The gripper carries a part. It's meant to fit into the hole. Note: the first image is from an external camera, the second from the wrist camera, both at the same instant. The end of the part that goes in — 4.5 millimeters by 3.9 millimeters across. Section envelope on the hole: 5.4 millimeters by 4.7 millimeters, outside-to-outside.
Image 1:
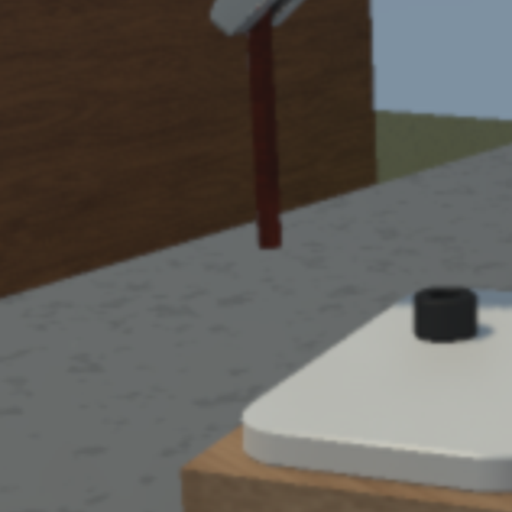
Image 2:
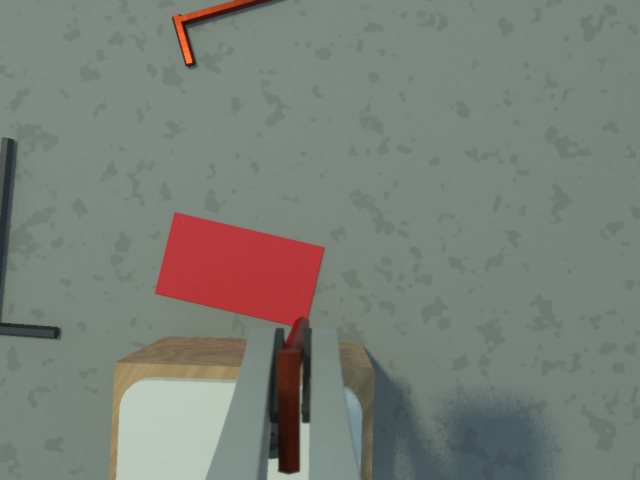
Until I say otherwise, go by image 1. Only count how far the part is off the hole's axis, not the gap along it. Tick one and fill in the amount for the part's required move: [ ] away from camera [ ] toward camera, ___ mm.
Toward camera, 21.2 mm
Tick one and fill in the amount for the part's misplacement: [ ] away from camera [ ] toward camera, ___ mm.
Away from camera, 21.2 mm
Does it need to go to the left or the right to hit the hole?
right
